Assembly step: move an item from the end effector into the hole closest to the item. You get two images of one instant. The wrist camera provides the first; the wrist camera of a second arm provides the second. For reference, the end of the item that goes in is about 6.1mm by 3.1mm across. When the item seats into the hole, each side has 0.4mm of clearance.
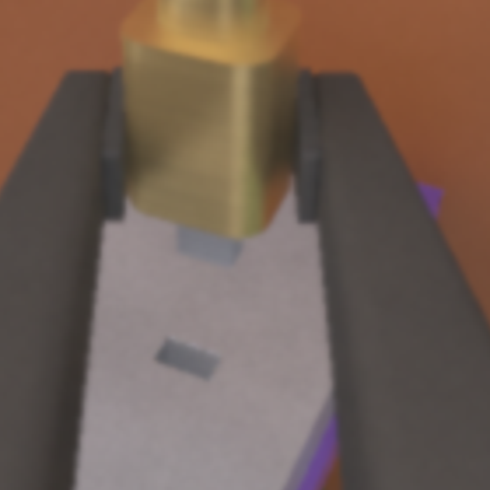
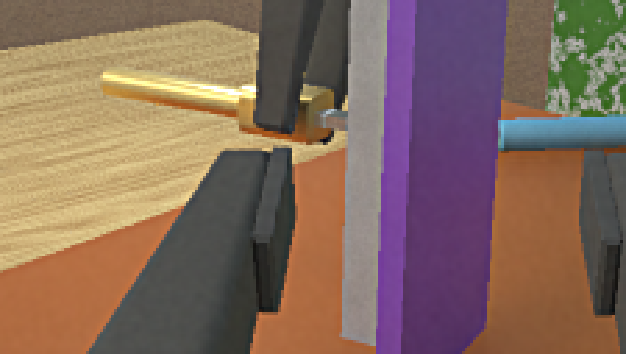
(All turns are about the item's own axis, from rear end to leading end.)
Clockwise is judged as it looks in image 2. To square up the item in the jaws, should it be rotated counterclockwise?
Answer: no
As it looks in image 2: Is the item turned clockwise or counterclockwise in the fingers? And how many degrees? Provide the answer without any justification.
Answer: counterclockwise, 22°
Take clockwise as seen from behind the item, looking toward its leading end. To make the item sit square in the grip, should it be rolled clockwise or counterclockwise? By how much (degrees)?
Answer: counterclockwise, 22°
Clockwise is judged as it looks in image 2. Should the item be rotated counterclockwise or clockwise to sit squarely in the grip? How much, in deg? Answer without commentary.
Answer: clockwise, 22°
